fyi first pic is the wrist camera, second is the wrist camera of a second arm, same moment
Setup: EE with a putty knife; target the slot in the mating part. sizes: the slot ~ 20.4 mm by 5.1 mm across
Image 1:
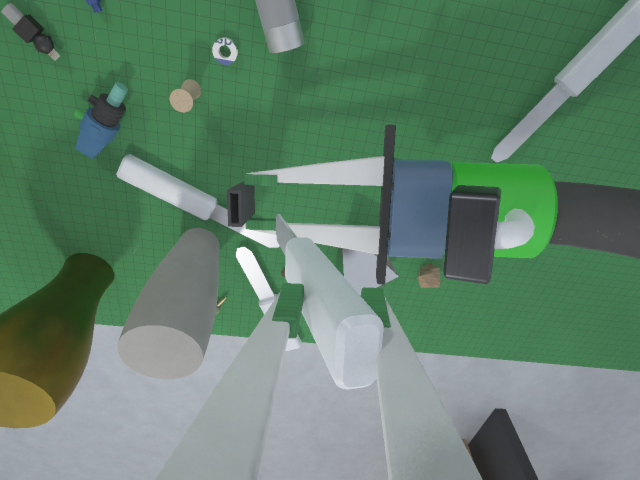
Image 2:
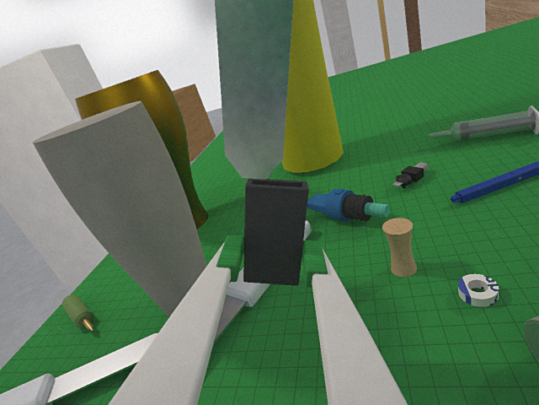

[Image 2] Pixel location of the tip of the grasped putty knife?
(254, 177)

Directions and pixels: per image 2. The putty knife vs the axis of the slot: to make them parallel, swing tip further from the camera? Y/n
no

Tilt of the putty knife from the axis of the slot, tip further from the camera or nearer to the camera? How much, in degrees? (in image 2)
15.9° further

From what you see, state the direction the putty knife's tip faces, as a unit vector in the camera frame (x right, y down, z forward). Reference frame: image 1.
[-0.25, -0.26, 0.93]

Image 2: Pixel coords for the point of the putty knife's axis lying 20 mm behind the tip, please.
(254, 117)

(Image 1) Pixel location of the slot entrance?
(234, 208)

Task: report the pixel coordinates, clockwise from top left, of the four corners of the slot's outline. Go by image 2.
(252, 179), (302, 182), (302, 187), (251, 184)

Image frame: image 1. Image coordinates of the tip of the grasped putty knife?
(276, 224)

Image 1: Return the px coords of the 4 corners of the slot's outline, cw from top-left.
(230, 193), (237, 193), (238, 223), (231, 223)

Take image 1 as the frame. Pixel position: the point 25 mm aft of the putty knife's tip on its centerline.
(282, 234)

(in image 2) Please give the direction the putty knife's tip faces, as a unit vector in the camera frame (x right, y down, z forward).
[-0.03, 0.77, 0.64]

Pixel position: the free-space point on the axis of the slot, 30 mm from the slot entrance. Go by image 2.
(282, 106)

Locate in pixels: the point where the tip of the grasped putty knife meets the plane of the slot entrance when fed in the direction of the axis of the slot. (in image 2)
(253, 214)

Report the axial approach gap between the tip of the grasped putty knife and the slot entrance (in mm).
12.4

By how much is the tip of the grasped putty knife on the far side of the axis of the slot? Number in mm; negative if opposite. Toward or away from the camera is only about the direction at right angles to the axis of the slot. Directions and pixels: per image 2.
-29.3

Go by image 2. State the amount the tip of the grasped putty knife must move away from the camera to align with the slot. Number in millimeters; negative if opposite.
29.3

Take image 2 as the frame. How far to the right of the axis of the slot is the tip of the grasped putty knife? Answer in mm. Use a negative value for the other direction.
-8.1

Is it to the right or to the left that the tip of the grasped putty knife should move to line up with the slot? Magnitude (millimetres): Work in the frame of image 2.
8.1 mm right

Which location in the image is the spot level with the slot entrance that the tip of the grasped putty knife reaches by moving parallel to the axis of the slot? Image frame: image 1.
(278, 220)

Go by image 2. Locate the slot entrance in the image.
(277, 183)

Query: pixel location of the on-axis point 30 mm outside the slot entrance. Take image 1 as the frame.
(222, 217)

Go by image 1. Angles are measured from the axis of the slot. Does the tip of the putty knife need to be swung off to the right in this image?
Yes.

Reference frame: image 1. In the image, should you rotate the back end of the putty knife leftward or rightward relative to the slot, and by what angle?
Leftward, 15.9°
